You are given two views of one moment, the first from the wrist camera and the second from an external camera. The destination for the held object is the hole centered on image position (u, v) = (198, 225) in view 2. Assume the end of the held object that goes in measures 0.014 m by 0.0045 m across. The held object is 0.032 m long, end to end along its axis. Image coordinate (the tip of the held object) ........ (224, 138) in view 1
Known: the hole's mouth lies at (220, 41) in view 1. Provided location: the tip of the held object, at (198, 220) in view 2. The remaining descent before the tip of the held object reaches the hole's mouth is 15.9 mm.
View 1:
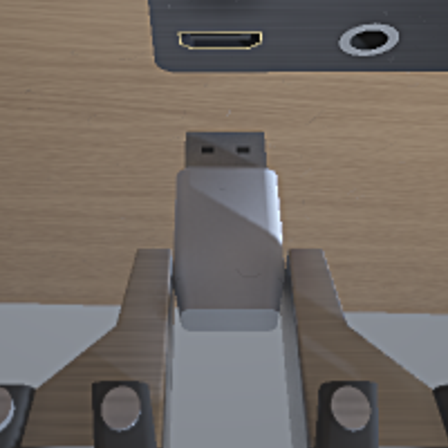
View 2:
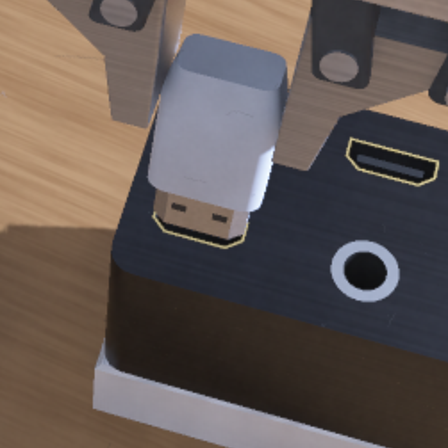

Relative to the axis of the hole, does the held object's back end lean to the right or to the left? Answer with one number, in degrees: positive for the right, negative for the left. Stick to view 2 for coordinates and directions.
1
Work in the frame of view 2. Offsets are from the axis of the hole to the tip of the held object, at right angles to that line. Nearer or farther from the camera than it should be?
nearer
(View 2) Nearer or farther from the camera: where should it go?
farther
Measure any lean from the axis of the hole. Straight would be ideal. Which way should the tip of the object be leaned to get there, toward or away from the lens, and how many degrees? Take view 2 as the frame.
Away from the lens, 13°
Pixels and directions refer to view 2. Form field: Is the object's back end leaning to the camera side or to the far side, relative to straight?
The back end leans 13° to the far side.
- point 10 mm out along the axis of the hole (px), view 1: (221, 89)
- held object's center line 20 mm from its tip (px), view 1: (227, 241)
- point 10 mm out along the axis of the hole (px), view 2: (204, 195)
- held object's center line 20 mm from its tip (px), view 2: (218, 127)
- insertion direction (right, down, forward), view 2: [-0.03, 0.43, 0.90]
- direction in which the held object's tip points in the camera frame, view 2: [-0.08, 0.61, 0.78]
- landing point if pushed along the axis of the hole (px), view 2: (190, 267)
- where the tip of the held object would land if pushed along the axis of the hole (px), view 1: (222, 62)
